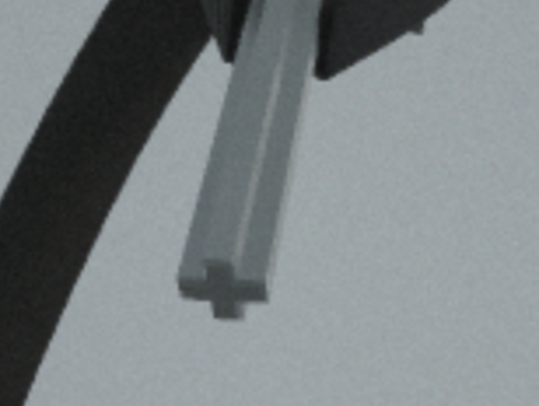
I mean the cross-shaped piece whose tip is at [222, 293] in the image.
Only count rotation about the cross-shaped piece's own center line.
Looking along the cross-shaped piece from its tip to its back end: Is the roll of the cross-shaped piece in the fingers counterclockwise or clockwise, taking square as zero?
Counterclockwise
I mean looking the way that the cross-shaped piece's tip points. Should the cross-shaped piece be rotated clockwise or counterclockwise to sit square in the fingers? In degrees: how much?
Counterclockwise, 11°
